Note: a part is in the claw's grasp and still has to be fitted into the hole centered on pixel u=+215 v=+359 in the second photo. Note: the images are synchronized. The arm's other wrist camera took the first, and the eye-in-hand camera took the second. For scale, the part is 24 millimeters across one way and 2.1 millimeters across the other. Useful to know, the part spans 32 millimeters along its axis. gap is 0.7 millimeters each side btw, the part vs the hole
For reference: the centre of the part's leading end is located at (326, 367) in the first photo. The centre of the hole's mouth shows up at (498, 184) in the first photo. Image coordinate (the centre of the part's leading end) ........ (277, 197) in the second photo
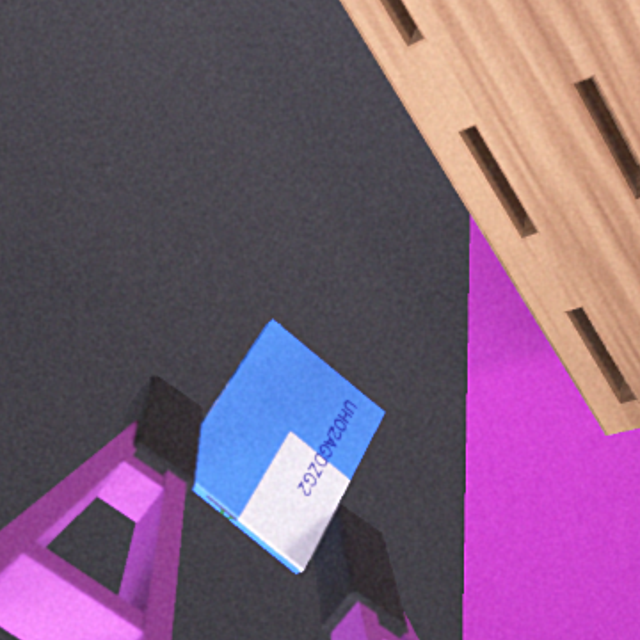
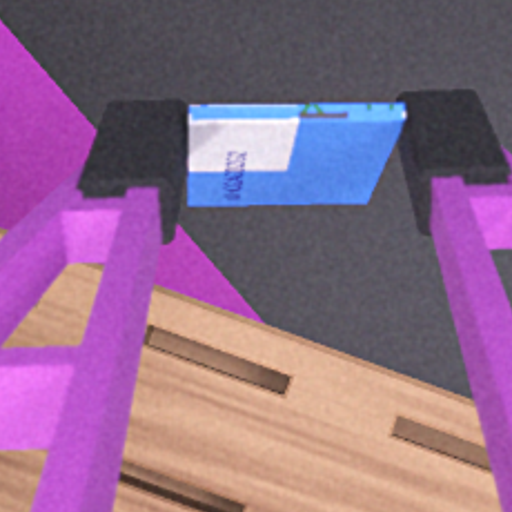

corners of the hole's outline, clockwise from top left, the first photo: (457, 133), (474, 126), (538, 234), (521, 240)
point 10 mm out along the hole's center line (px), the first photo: (491, 214)
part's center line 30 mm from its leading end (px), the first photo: (242, 510)
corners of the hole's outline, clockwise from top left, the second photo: (148, 323), (290, 376), (283, 395), (140, 343)
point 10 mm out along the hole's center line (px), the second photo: (213, 359)
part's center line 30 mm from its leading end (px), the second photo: (296, 118)
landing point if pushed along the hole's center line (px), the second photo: (277, 230)
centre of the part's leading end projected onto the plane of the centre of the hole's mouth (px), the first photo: (384, 217)

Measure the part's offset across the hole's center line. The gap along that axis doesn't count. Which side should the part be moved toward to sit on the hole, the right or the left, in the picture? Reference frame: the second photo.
left

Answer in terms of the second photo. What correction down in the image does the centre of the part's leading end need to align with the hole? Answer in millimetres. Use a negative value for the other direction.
21.6

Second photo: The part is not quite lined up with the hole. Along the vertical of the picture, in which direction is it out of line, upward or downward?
Upward

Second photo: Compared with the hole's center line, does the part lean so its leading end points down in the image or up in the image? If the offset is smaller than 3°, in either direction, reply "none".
down

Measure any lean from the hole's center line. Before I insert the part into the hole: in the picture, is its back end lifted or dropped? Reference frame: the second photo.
Lifted

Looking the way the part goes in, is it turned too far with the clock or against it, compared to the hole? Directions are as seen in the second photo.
Against it

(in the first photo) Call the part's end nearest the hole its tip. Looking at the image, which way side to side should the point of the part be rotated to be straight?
Left
